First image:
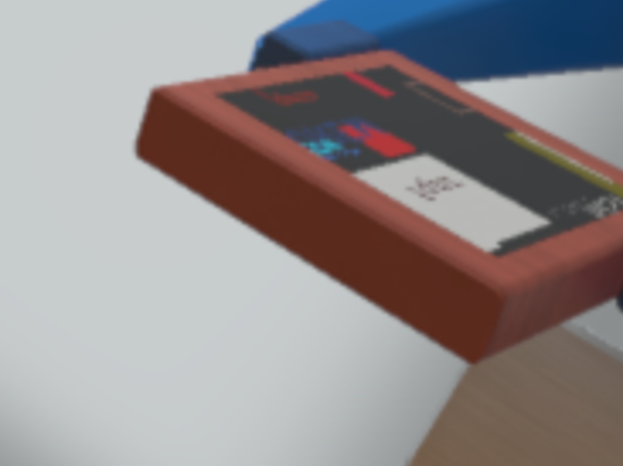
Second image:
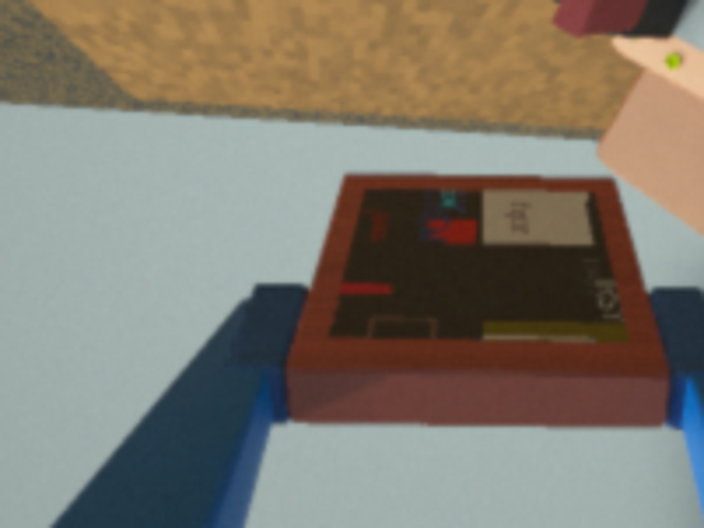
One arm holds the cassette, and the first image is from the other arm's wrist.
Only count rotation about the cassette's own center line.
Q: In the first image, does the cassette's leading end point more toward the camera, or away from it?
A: Toward
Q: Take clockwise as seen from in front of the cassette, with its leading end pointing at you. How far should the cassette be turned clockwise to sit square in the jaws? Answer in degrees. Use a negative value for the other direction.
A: 0
